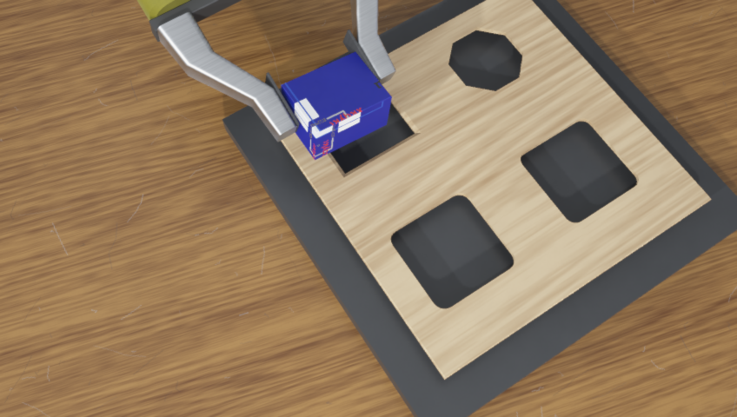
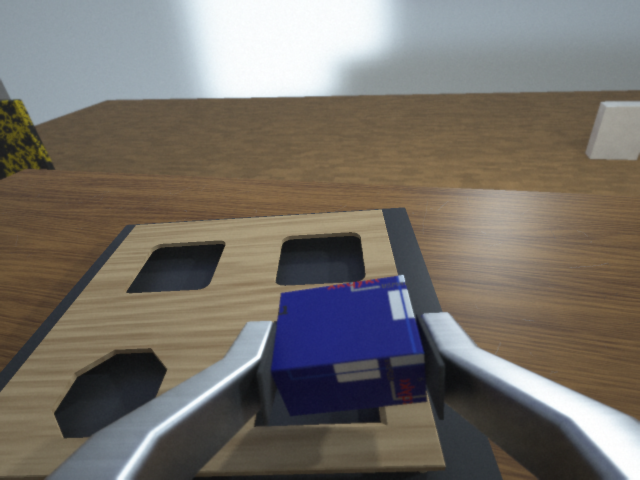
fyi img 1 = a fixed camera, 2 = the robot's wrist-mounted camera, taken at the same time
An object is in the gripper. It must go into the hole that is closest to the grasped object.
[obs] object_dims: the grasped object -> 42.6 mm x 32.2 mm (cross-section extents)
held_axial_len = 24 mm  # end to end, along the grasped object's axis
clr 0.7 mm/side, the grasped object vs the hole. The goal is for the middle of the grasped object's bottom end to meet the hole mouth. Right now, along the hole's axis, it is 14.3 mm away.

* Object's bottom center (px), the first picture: (334, 119)
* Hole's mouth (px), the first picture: (363, 128)
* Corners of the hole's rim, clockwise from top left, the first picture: (310, 124), (380, 85), (415, 131), (345, 172)
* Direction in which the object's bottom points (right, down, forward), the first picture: [-0.09, 0.48, 0.87]
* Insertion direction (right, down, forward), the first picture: [-0.01, 0.39, 0.92]
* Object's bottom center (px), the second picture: (354, 365)
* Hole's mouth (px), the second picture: (317, 380)
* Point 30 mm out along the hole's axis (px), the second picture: (309, 323)
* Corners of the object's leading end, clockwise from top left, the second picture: (296, 336), (408, 322), (427, 402), (290, 417)
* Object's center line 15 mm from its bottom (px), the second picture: (347, 337)
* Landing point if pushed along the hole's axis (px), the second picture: (355, 391)
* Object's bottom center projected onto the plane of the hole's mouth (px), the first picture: (335, 133)

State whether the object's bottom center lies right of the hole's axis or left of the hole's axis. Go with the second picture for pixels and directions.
Right

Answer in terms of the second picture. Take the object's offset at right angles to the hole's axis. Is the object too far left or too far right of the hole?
right

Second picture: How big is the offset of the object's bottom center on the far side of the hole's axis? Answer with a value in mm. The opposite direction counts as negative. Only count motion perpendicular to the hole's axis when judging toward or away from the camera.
-6.3

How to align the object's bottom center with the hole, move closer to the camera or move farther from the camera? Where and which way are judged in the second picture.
Farther

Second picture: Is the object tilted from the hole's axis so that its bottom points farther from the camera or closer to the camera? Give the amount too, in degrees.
2 degrees farther

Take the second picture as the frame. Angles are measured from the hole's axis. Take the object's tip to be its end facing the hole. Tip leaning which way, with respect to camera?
Away from the camera.

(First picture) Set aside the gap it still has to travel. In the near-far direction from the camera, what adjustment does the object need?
Move it farther from the camera.

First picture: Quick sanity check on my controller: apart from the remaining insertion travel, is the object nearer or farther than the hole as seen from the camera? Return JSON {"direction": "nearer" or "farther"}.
{"direction": "nearer"}

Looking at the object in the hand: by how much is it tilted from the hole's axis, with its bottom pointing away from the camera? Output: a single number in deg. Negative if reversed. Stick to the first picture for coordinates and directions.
-6

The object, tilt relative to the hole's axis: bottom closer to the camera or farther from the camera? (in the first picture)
Closer
